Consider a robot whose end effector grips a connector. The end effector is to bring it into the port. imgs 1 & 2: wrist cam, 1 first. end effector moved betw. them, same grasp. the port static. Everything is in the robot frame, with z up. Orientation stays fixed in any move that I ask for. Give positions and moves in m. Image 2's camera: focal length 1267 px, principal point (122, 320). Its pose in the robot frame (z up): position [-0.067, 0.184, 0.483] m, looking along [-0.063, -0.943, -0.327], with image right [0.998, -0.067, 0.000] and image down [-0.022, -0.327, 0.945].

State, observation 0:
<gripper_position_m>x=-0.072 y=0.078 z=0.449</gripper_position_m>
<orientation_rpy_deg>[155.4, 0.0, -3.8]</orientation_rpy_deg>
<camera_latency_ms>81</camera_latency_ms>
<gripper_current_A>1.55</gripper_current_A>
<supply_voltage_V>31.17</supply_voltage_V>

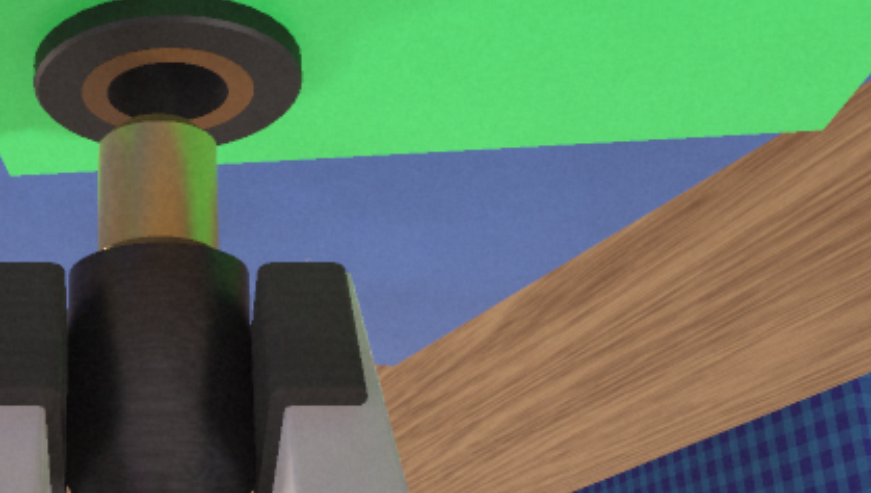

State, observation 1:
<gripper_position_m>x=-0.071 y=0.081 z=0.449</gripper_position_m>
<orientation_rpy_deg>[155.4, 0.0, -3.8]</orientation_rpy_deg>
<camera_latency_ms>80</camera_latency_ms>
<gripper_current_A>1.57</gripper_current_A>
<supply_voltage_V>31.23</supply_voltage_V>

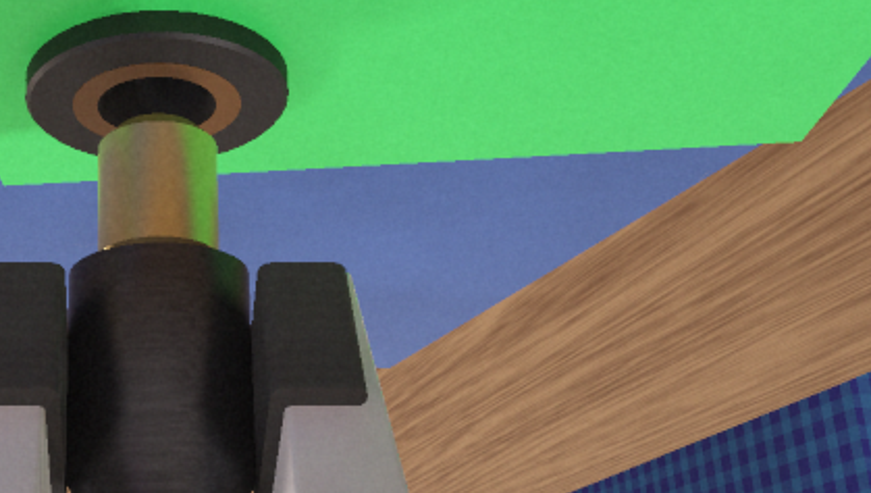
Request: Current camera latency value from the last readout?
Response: 80 ms
